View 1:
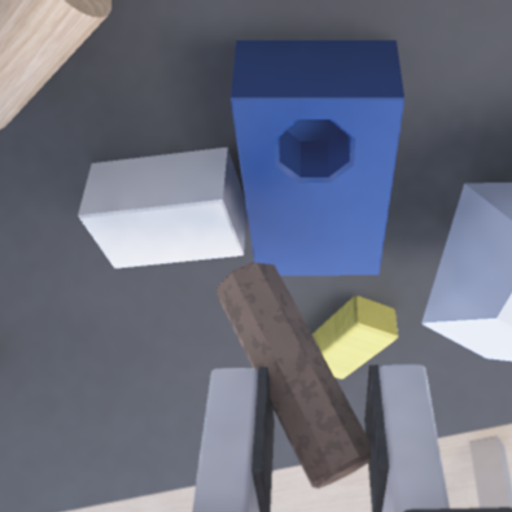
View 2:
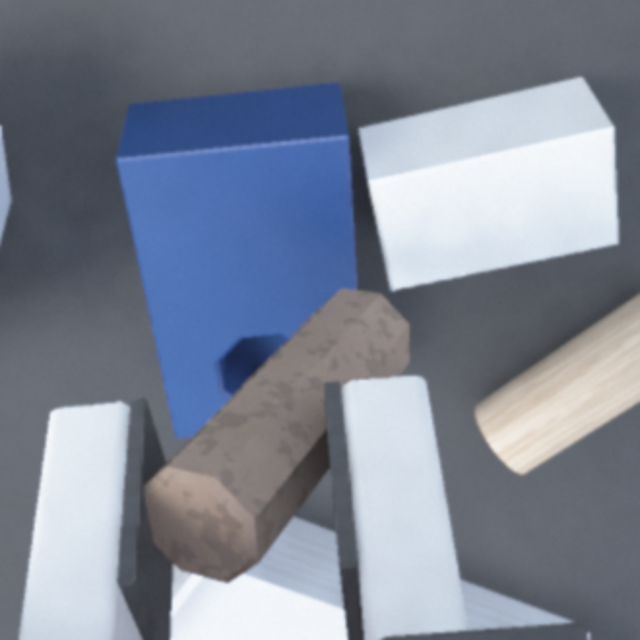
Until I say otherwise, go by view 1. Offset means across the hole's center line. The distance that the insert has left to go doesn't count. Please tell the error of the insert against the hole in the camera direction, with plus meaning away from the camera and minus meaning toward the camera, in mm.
+25.1 mm
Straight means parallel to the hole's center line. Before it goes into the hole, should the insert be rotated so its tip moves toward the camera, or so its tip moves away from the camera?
It should be rotated so its tip moves away from the camera.
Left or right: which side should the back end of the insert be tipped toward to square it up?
Left
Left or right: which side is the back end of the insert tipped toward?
Right
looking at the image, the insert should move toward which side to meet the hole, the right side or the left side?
the right side
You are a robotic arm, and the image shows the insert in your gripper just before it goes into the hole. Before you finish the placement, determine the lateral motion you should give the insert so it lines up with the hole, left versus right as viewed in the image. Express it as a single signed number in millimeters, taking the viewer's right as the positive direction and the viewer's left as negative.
+16.8 mm
